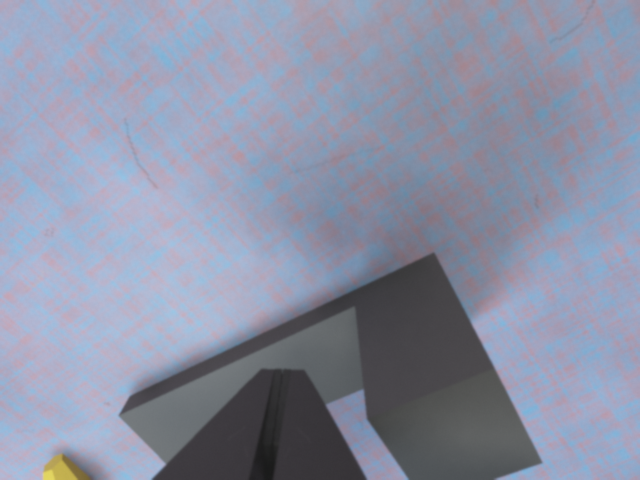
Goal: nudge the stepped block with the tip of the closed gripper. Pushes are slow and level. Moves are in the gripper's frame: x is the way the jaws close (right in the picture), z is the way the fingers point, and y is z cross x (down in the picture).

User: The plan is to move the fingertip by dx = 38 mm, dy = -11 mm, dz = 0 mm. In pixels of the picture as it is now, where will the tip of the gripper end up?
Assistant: (433, 359)

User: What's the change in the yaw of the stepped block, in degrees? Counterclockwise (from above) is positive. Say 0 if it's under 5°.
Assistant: -25
